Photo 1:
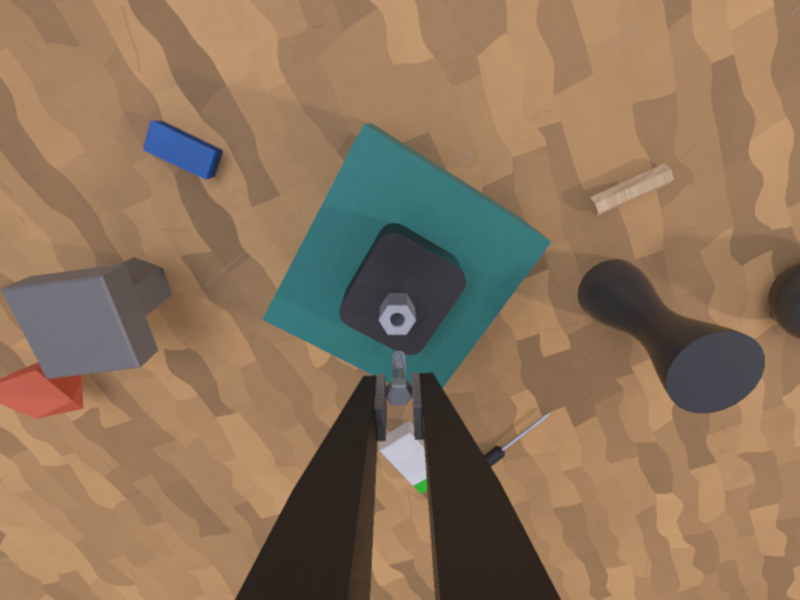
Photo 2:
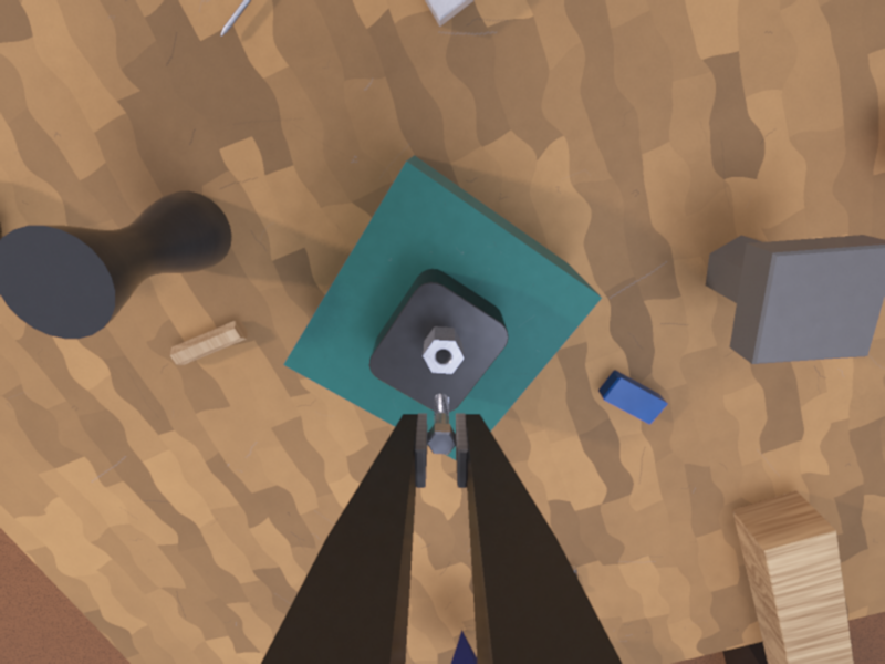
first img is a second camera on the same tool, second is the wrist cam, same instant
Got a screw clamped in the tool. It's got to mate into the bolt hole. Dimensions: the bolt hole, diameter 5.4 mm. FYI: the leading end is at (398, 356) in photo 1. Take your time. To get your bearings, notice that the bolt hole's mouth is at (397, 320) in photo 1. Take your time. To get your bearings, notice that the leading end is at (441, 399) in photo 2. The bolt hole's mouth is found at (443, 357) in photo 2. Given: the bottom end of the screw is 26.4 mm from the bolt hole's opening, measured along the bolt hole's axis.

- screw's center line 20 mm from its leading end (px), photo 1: (398, 394)
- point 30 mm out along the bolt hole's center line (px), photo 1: (396, 363)
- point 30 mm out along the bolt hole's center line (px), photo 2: (443, 405)
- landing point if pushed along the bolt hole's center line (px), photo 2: (441, 357)
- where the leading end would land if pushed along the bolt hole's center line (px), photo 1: (398, 319)

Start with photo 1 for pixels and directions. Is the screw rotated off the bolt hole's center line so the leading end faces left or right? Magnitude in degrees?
0°
